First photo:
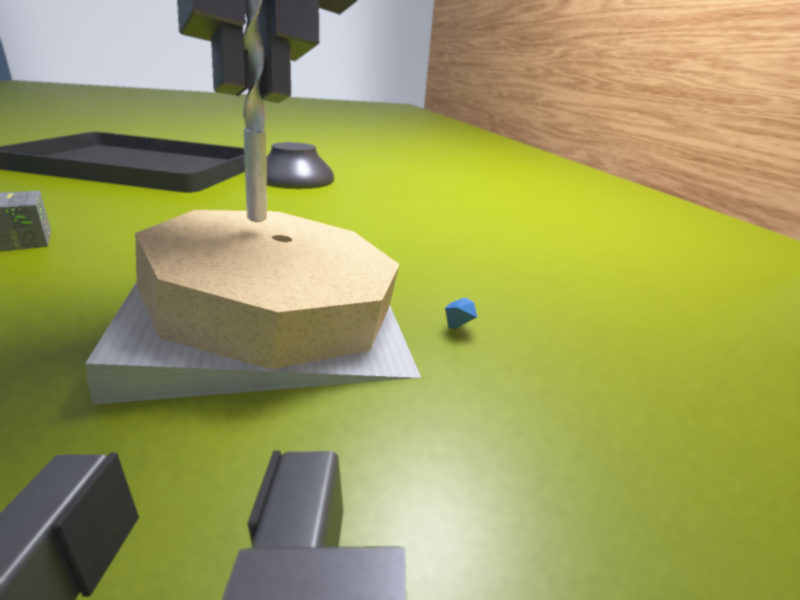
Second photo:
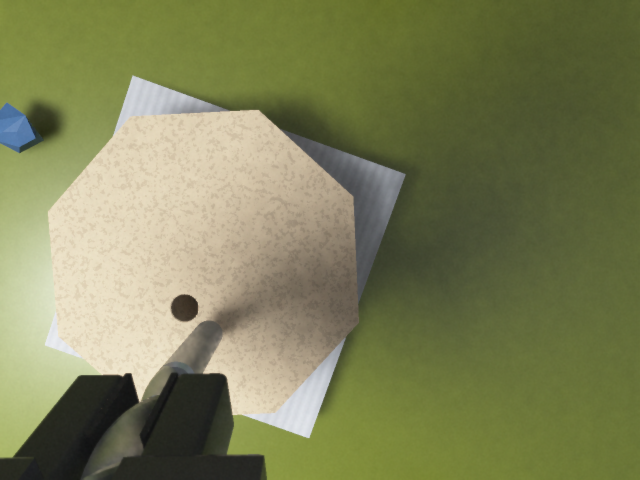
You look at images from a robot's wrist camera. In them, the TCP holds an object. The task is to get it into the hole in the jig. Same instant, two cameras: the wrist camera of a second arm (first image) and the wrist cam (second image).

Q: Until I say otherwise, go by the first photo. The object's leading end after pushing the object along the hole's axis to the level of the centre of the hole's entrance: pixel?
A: (255, 232)

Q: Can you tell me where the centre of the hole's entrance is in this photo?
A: (282, 238)

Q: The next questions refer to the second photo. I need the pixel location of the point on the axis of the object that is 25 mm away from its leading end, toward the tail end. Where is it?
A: (192, 357)

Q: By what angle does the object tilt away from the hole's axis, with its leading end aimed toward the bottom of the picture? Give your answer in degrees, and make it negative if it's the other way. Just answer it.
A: 0

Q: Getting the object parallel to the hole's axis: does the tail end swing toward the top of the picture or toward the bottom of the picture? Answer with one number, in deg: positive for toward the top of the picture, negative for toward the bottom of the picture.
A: 0

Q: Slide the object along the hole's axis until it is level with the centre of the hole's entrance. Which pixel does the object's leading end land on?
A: (214, 328)

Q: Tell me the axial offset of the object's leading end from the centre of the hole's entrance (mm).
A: 6.9

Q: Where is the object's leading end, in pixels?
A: (209, 333)

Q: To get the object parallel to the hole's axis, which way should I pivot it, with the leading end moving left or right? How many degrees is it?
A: 6° right

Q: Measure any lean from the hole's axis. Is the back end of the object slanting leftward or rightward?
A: It slants rightward.

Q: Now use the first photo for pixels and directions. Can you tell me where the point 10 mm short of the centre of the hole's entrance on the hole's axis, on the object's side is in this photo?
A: (284, 219)

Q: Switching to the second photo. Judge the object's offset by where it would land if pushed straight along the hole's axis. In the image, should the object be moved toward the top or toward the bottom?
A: Top

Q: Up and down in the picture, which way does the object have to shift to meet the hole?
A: Up

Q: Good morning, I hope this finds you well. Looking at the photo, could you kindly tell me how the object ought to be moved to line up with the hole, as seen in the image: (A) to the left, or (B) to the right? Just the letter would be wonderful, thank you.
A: A

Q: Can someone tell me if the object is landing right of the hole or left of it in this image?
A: It's landing right of it.

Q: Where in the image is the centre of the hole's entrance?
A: (184, 308)

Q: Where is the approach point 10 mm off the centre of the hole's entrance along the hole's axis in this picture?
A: (173, 314)

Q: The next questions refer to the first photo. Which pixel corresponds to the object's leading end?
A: (256, 219)

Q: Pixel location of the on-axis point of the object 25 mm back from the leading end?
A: (255, 169)

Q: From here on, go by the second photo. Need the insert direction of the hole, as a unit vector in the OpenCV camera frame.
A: [0.01, -0.05, 1.00]

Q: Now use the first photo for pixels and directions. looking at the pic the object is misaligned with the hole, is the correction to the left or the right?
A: to the right

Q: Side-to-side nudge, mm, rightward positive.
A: 12.9 mm

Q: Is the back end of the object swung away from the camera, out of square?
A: No

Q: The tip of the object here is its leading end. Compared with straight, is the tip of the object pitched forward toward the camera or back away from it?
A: The tip is pitched back away from the camera.
